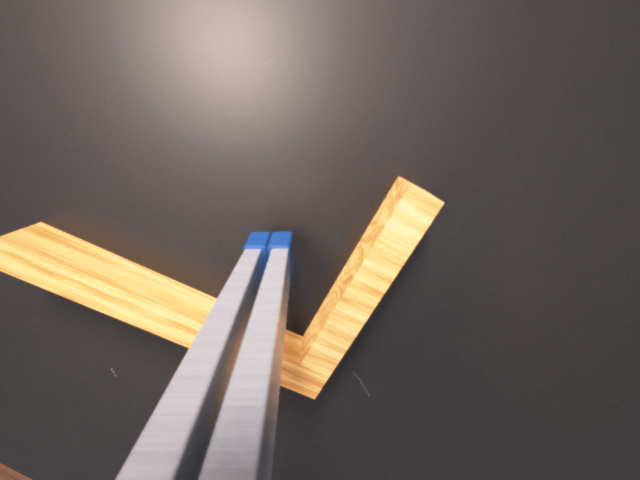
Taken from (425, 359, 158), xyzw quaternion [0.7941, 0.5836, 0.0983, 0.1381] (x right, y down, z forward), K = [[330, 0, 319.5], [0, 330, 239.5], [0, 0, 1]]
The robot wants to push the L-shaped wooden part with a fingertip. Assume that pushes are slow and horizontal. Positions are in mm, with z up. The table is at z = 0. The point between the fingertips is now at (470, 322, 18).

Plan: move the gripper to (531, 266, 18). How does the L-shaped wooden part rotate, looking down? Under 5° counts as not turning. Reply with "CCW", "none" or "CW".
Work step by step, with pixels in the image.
The push goes from (272, 249) to (213, 380).
In the image, it goes mostly down.
The center of mass is at (249, 300). Projected to the push's height, it's at (246, 307).
The push's line passes through the center of mass.
Pushing down, through the center of mass, slides it with almost no turn.
Answer: none
